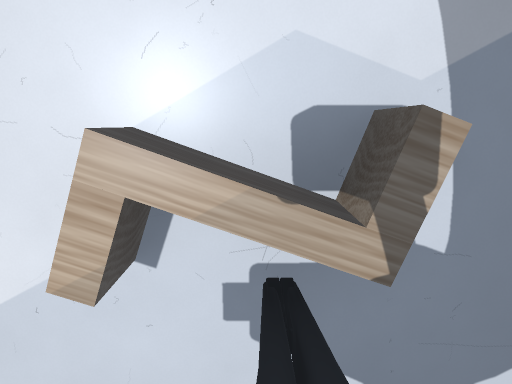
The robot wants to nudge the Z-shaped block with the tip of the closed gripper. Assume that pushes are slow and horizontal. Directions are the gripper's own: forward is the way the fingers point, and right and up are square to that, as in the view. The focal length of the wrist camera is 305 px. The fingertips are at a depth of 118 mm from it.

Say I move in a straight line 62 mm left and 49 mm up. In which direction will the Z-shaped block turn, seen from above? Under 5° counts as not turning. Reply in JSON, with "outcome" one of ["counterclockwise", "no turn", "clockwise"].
{"outcome": "clockwise"}

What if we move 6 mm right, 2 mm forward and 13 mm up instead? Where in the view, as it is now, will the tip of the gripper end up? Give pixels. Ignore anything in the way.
(296, 253)
